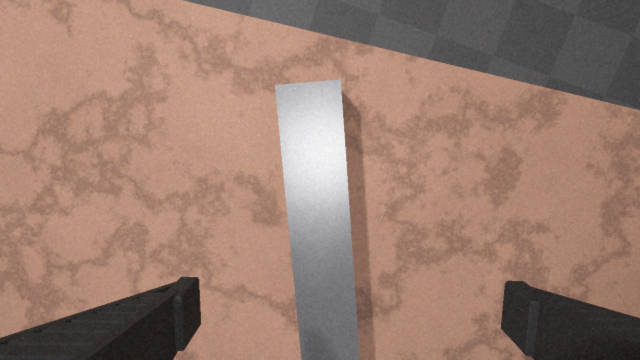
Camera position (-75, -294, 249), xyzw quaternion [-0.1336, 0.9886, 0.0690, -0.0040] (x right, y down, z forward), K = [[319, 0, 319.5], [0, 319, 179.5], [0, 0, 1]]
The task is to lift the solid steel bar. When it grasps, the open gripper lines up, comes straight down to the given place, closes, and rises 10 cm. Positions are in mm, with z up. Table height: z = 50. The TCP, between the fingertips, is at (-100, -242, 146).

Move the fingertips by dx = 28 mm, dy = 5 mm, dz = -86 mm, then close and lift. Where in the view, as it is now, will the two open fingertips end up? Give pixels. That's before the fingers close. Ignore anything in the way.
(208, 224) and (377, 226)

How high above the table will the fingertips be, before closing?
10 mm

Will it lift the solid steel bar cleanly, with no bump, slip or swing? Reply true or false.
true

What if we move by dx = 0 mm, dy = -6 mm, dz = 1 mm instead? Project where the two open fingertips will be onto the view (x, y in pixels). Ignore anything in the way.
(203, 286) and (508, 290)

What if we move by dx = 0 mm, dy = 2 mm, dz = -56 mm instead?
(240, 249) and (440, 251)

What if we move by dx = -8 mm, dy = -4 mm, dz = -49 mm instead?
(254, 247) and (465, 250)

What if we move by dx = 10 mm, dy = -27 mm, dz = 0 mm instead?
(187, 221) and (499, 224)

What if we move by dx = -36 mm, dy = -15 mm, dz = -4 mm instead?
(312, 281) and (606, 285)

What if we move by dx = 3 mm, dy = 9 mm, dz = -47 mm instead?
(226, 267) and (436, 269)

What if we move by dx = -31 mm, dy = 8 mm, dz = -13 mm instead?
(285, 321) and (551, 325)

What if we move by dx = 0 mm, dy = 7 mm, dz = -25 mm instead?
(219, 285) and (464, 289)
